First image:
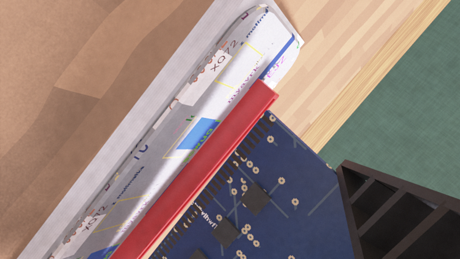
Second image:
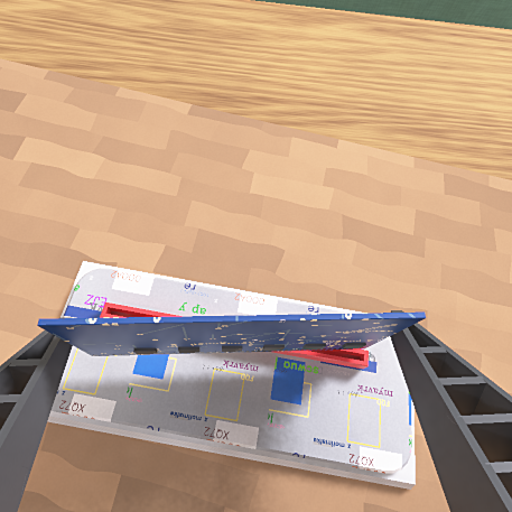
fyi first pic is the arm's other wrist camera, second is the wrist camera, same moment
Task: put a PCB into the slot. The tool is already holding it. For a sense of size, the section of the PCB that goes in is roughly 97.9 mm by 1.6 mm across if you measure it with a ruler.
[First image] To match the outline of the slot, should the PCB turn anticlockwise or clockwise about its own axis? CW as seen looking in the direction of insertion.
Clockwise

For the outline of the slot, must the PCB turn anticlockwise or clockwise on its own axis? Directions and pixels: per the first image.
Clockwise

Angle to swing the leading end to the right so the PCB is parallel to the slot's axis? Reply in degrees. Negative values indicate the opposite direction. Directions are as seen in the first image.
-1

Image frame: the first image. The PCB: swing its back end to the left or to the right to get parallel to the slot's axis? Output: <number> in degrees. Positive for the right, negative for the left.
+1

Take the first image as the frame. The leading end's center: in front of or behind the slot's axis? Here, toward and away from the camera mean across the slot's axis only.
In front

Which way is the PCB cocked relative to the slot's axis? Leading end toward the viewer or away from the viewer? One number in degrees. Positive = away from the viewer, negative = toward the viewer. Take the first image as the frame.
0

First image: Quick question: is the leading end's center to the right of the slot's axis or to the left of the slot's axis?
Left

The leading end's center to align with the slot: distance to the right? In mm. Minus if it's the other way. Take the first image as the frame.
+3.3
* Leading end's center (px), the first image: (170, 231)
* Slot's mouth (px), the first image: (173, 218)
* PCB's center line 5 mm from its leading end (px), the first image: (181, 243)
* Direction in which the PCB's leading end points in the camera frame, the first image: [-0.69, -0.67, 0.28]
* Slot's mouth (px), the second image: (235, 333)
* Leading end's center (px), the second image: (233, 350)
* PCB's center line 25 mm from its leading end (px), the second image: (236, 338)
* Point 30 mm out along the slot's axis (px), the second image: (237, 315)
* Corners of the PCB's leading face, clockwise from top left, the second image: (100, 351), (357, 344), (357, 349), (100, 356)
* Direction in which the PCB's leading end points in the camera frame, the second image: [-0.11, 0.50, 0.86]
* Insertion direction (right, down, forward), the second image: [-0.09, 0.51, 0.86]
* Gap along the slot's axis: 3.5 mm
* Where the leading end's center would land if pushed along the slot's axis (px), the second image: (233, 351)
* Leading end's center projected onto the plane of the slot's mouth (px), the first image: (162, 222)
